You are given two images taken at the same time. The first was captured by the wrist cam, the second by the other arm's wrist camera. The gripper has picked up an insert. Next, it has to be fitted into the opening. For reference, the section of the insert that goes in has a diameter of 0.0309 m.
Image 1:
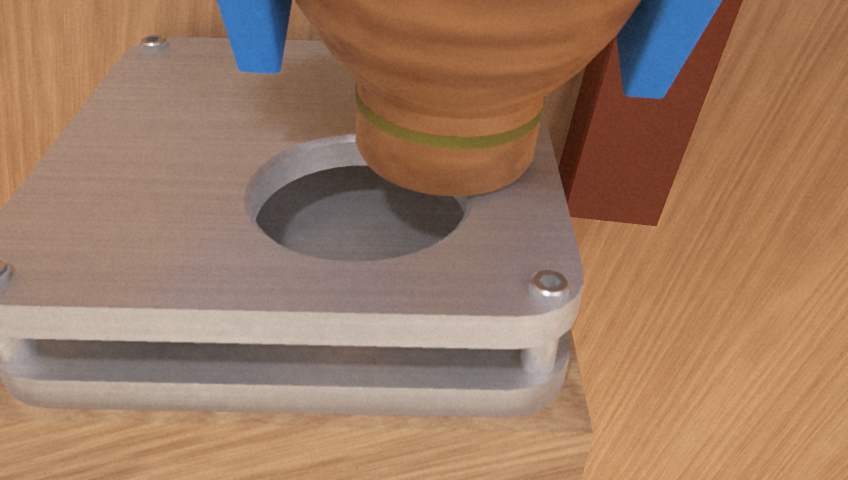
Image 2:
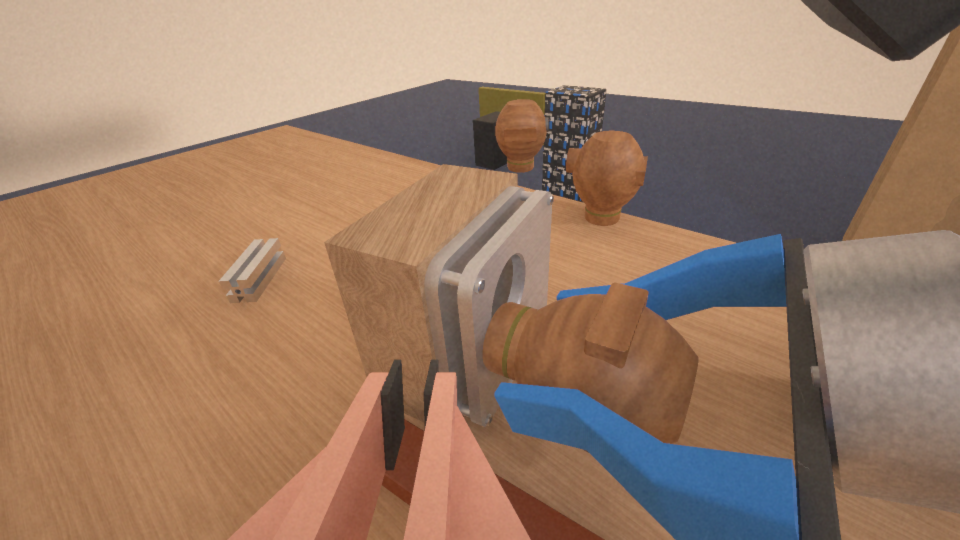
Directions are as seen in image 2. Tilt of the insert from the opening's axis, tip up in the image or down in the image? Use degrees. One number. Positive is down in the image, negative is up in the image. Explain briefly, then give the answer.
Tip at [499, 335]
50 mm back along its center line: [617, 375]
If it were straight, that would be at [618, 373]
The difference has a component of 2.1 px down in the image
At about 2.67 px/mm, that's 2.1 / 2.67 = 0.8 mm
Its rear end leans asin(0.8 / 50) = 1° that way, so its tip points up in the image
Final answer: -1
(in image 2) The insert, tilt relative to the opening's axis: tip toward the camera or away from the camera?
Away
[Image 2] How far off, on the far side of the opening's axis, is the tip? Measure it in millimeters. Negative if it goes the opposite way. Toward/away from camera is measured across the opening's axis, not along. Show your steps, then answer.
Image 2: tip at [499, 335], opening at [509, 293]
Image 1: tip at [444, 147], opening at [360, 190]
Let g be the gap along the axis, d the offset away from image 2's camera, and s the offset downward in image 2
s ≈ 18.7 mm
In image 2 it looks 0.1 mm out along the axis: 0.95 g + 0.32 d - 0.02 s = 0.1
In image 1 it looks 14.8 mm across the axis (right is positive): -0.66 d + 0.75 s = 14.8
Solving: g = 0.9 mm, d = -1.2 mm
Final answer: -1.2
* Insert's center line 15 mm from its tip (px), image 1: [452, 68]
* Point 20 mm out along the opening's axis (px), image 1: [356, 75]
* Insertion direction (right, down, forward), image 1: [-0.02, 0.80, 0.60]
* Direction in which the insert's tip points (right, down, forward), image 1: [-0.07, 0.78, 0.62]
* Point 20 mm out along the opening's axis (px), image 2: [553, 305]
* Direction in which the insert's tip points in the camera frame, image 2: [-0.86, -0.23, 0.46]
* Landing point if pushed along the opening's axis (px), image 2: [497, 334]
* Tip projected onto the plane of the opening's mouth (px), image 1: [444, 151]
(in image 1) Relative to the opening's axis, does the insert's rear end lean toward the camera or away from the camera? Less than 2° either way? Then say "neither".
neither
